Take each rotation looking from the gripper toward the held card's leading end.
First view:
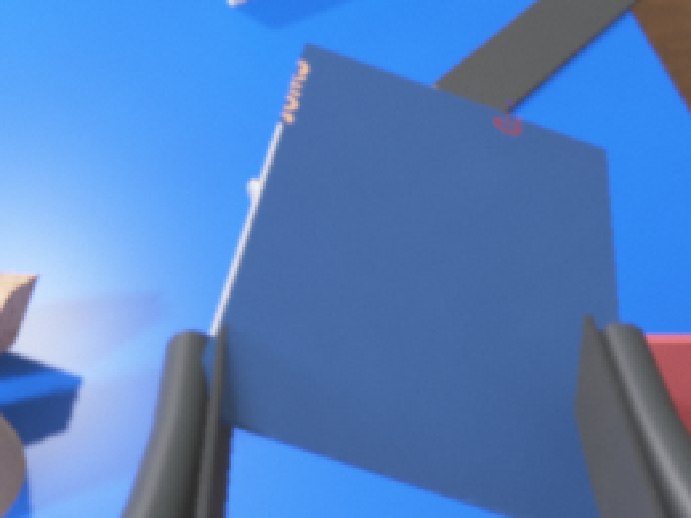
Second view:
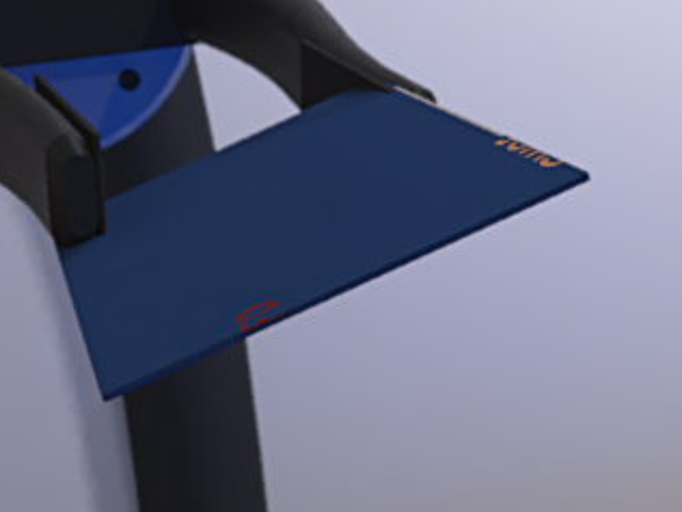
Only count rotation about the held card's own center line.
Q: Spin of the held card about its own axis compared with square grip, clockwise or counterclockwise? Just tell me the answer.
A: Clockwise
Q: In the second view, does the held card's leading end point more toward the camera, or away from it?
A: Toward
